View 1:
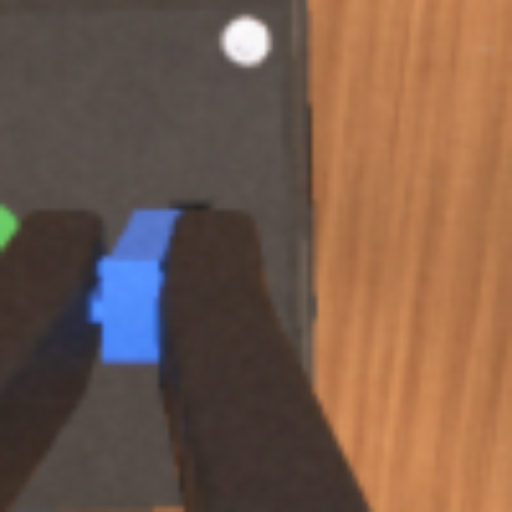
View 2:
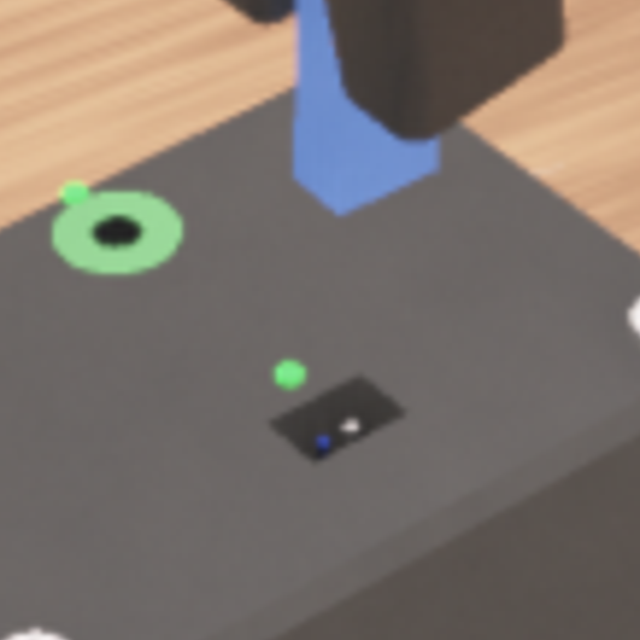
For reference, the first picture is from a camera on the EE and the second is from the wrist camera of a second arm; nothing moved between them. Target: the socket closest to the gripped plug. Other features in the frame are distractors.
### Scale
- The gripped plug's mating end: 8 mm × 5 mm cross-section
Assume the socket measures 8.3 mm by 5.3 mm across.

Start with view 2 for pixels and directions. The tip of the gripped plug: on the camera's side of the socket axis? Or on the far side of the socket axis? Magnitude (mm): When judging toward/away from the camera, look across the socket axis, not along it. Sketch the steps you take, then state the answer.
View 2: tip at (365, 176), socket at (337, 418)
View 1: tip at (159, 244), socket at (192, 234)
Let g be the gap along the axis, d the offset away from view 2's camera, and s the offset to the right in view 2
s ≈ 1.6 mm
In view 2 it looks 16.0 mm out along the axis: 0.74 g + 0.68 d = 16.0
In view 1 it looks -3.1 mm across the axis (right is positive): -0.96 d + 0.29 s = -3.1
Solving: g = 18.2 mm, d = 3.7 mm
=> 3.7 mm to the far side

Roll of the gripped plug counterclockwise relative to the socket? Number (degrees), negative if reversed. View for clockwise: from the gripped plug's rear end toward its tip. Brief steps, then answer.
Across its tip, its midline runs from (316, 199) to (413, 154)
Matched to the socket, that would run from (317, 200) to (412, 153)
So it's rolled about 1° clockwise
=> -1
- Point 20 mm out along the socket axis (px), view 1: (175, 280)
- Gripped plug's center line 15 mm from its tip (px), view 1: (143, 281)
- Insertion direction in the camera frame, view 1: [0.02, -0.12, 0.99]
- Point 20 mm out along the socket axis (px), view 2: (340, 191)
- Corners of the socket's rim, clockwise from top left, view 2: (266, 423), (360, 373), (408, 413), (313, 464)
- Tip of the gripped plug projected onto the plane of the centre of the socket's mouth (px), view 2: (361, 382)
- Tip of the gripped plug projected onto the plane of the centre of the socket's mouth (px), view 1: (176, 206)

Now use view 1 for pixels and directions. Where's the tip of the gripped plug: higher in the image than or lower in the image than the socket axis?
Higher

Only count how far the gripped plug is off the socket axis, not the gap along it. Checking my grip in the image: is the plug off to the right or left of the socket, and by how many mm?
Left, 2.0 mm

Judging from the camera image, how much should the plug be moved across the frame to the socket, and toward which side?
2.0 mm toward the right
